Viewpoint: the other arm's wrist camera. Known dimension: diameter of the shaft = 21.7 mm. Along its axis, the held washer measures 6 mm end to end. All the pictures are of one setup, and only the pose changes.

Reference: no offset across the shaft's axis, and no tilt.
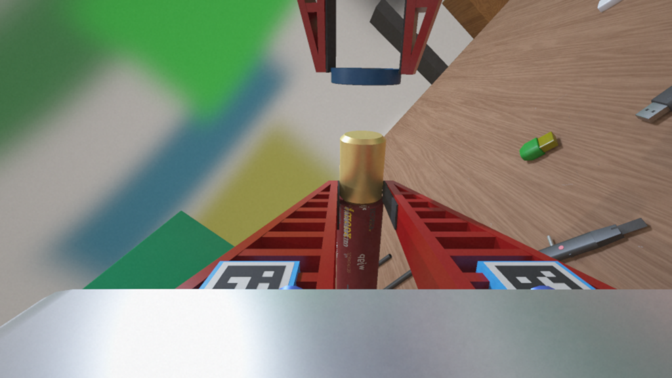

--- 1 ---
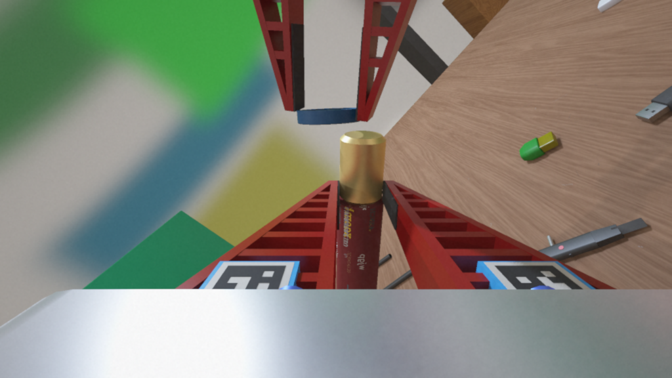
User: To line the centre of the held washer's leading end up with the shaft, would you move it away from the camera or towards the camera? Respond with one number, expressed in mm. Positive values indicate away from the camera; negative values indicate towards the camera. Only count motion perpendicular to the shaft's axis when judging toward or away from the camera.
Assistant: -6
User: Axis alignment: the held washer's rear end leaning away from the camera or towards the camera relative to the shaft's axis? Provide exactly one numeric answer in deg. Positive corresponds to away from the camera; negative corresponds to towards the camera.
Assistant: 6
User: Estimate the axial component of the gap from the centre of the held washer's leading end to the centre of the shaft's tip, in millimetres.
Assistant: 5
